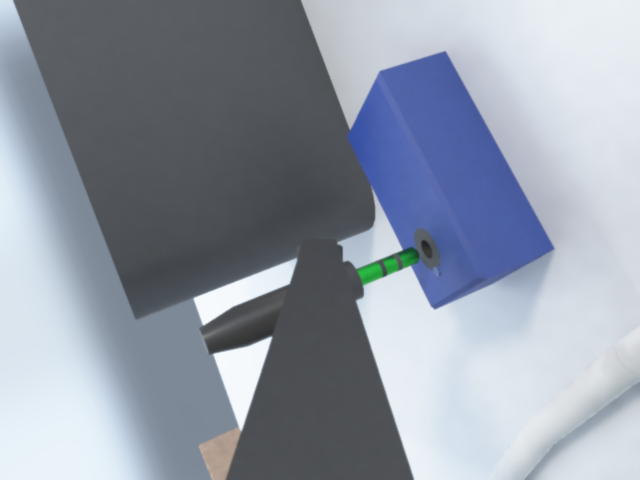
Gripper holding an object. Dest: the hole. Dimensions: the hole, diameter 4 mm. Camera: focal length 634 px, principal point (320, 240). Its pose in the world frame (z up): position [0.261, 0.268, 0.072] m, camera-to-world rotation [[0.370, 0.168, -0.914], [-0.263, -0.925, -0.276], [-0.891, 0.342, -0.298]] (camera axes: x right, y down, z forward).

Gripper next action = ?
It's lined up and straight, so push it straight in.
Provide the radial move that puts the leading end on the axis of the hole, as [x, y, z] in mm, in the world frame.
[0.1, 0.1, 0.0]
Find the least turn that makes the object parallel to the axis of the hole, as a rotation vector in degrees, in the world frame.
[0, 0, 0]
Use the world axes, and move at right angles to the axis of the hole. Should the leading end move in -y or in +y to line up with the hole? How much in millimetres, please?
0.1 mm +y
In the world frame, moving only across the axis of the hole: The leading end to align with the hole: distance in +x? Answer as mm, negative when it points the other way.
0.1
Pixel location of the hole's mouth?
(426, 249)
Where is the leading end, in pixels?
(416, 254)
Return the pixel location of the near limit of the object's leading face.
(418, 253)
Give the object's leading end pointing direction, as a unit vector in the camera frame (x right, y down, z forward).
[0.89, -0.34, 0.30]
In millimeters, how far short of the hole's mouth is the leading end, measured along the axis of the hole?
2.5 mm
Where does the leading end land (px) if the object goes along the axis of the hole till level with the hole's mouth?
(426, 249)
